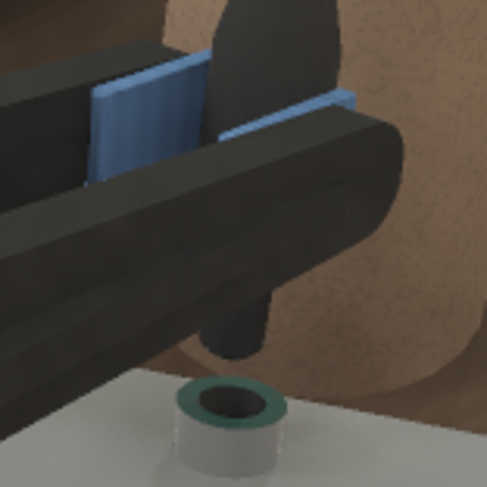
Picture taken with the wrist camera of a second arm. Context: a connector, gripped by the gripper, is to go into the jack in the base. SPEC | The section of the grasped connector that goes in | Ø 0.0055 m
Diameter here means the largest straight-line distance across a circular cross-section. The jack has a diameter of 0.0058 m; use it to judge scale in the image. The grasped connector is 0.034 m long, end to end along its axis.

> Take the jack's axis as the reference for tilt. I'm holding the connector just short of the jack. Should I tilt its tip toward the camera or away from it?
Toward the camera.

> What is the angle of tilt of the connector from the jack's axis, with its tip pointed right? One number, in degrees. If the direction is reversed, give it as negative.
-3

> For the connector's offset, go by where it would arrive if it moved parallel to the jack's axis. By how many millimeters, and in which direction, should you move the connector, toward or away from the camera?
2.6 mm toward the camera

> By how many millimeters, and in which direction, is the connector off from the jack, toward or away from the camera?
2.6 mm away from the camera
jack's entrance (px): [231, 402]
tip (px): [229, 348]
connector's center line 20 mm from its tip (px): [264, 130]
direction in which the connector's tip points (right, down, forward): [-0.14, 0.86, 0.48]
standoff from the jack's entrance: 3.6 mm
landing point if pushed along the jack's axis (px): [225, 387]
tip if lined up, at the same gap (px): [235, 363]
